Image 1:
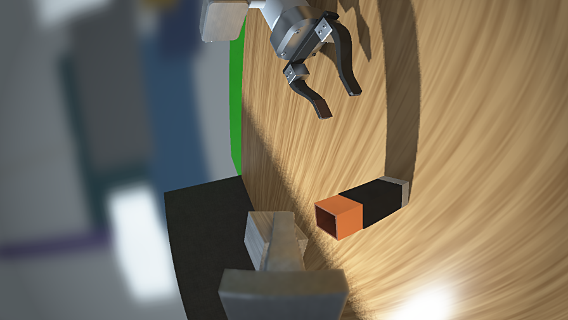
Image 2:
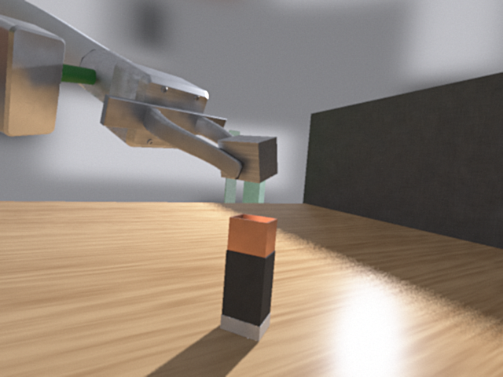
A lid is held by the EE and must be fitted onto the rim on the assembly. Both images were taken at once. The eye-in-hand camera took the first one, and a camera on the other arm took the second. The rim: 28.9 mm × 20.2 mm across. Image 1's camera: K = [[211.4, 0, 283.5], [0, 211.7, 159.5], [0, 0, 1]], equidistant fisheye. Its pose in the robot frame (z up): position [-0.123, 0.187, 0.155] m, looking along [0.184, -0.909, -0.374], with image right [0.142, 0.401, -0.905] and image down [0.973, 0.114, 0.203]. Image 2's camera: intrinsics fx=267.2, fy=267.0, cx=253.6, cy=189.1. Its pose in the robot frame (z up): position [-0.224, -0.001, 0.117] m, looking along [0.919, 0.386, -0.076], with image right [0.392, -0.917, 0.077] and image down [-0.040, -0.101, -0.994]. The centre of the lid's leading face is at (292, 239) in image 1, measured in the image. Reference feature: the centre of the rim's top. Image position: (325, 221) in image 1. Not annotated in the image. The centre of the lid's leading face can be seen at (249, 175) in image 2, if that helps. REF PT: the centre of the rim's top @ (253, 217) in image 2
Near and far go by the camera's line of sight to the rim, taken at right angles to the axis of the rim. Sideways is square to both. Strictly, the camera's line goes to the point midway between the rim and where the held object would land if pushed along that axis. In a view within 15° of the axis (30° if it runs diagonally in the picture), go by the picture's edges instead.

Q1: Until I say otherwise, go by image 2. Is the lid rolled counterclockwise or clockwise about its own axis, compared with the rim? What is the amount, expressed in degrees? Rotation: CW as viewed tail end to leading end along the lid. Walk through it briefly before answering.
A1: Across its leading end, its midline runs from (231, 173) to (269, 178)
Matched to the rim, that would run from (229, 174) to (271, 177)
So it's rolled about 10° clockwise
Answer: 10 deg clockwise
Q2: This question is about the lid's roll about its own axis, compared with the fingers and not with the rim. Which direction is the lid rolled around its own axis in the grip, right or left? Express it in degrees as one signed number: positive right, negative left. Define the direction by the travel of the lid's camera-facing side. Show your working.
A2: Across its leading end, its midline runs from (231, 173) to (269, 178)
Square in the fingers, that would run from (231, 173) to (269, 178)
So it's rolled about 0°
Answer: 0
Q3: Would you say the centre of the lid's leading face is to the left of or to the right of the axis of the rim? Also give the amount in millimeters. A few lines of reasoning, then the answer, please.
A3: Leading end at (249, 175), rim at (253, 217)
Gap along the axis ≈ 29.8 mm
Pushed straight on, it lands at (246, 216)
Its miss has a component of 7.6 px left
Scale that way ≈ 1.39 px/mm
Offset = 7.6 / 1.39 = 5.5 mm
Answer: 5.5 mm left
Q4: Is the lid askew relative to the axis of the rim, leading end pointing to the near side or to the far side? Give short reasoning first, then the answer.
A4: If it were straight, the lid would be seen about 89° from end-on
It's seen about 73° from end-on
Its tail end leans 89 - 73 = 16° to the near side, so its leading end points to the far side
Answer: Far side
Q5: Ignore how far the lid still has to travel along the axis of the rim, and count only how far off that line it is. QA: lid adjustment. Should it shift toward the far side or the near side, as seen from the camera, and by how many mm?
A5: Near side, 2.6 mm
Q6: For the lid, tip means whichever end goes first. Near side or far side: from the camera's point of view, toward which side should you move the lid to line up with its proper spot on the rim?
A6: Near side
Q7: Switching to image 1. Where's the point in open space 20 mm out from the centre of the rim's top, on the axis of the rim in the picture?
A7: (301, 230)
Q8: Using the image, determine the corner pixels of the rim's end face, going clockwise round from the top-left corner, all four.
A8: (313, 202), (336, 215), (338, 241), (316, 225)
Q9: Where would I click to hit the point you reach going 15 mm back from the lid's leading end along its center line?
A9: (270, 241)
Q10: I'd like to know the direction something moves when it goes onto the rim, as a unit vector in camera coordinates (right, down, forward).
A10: [0.90, -0.20, 0.37]
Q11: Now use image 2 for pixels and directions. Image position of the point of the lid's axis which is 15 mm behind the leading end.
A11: (248, 155)
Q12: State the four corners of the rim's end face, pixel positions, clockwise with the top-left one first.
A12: (229, 217), (241, 213), (277, 218), (268, 223)
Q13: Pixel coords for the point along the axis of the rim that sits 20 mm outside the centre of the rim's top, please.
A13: (256, 190)
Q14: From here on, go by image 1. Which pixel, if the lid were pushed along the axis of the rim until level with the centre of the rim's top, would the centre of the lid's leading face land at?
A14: (330, 224)
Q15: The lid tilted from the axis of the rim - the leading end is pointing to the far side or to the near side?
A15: Far side
